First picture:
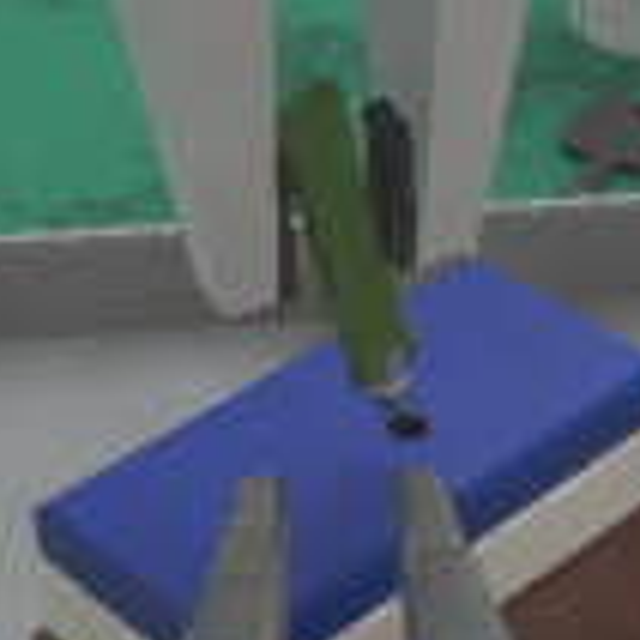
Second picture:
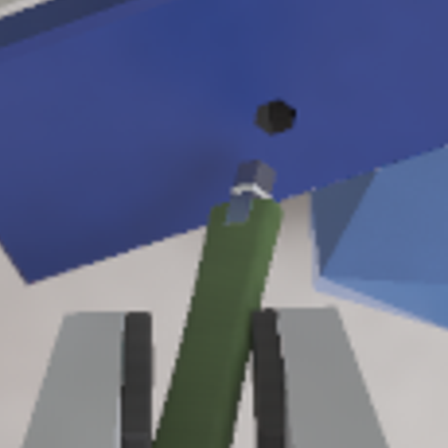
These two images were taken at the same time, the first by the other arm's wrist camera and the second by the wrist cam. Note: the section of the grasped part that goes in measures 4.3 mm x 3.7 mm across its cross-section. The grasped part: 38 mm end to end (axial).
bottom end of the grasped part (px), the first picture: (394, 402)
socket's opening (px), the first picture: (408, 427)
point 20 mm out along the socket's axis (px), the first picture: (402, 260)
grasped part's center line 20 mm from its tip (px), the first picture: (351, 259)
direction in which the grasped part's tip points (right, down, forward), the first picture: [0.21, 0.64, 0.74]
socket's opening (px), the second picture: (275, 117)
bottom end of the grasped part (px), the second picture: (256, 173)
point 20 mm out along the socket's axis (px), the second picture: (291, 247)
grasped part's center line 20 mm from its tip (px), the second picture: (219, 329)
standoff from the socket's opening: 5.8 mm
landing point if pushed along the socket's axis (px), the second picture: (252, 138)
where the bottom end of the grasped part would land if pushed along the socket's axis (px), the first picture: (396, 448)

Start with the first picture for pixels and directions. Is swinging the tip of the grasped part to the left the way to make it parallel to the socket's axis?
yes

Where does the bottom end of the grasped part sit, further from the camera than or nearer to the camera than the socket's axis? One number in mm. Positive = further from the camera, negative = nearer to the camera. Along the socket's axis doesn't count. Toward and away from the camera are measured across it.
-3.2

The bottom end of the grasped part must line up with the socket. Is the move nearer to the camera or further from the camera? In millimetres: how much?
further, 3.2 mm

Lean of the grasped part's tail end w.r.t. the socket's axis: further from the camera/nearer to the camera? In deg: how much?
nearer, 11°

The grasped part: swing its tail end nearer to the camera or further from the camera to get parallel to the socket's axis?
further

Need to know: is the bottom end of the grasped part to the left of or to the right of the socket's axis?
left
